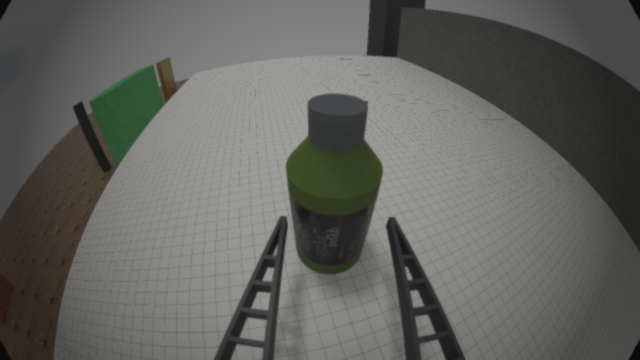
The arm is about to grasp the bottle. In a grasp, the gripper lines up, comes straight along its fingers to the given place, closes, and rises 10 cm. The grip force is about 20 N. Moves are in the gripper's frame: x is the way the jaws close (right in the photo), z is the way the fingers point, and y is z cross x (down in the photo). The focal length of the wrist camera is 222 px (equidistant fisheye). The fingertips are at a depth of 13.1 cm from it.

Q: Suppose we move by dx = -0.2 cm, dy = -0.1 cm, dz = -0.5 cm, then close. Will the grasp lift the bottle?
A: No.

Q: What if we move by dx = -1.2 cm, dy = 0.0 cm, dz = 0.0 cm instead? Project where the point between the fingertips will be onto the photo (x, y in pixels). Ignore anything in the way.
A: (318, 221)

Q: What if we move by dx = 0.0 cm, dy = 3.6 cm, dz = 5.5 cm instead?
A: (333, 197)

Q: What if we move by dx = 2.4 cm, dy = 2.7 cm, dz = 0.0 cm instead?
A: (368, 245)

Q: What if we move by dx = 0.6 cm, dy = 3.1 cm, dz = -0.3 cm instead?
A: (343, 252)
